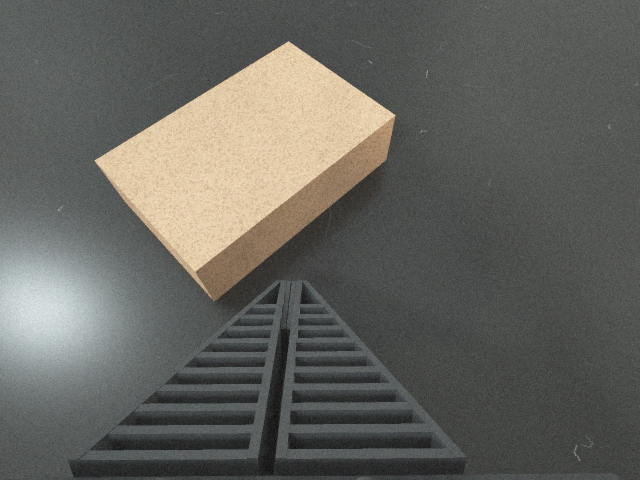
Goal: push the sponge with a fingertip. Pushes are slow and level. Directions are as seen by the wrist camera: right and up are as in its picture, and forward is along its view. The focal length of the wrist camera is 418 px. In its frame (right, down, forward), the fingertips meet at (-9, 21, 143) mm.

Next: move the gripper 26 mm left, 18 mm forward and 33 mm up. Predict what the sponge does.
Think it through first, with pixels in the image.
The push goes from (292, 301) to (229, 209).
In the image, it goes mostly up.
The center of mass is at (254, 160).
The push's line passes left of the center of mass.
Pushing up, left of the center of mass, turns it clockwise.
Answer: It slides, and turns clockwise by about 20° (seen from above).

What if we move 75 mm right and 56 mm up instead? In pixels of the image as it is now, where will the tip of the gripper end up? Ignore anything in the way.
(510, 137)

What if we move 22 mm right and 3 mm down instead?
(356, 309)

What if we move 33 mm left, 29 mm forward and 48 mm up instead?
(217, 173)
